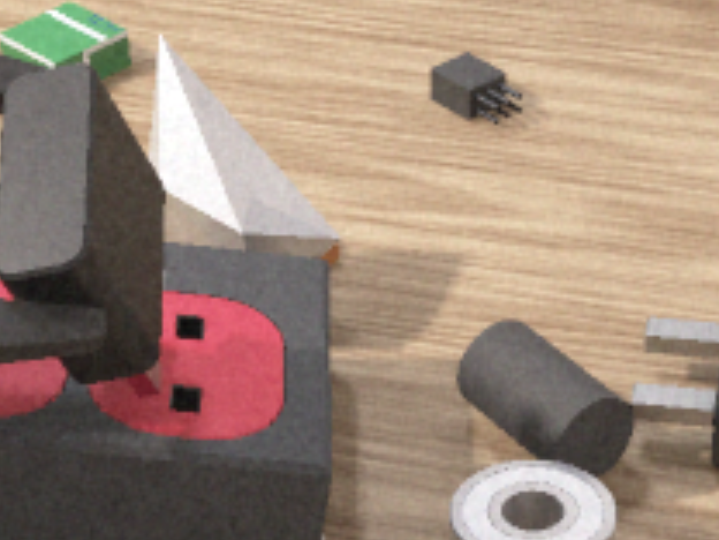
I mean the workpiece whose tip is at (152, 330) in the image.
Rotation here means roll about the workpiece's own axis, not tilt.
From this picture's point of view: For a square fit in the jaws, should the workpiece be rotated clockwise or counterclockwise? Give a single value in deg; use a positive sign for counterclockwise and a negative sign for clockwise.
5
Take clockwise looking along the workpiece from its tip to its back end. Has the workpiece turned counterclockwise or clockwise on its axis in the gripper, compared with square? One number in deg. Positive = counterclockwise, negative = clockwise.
5
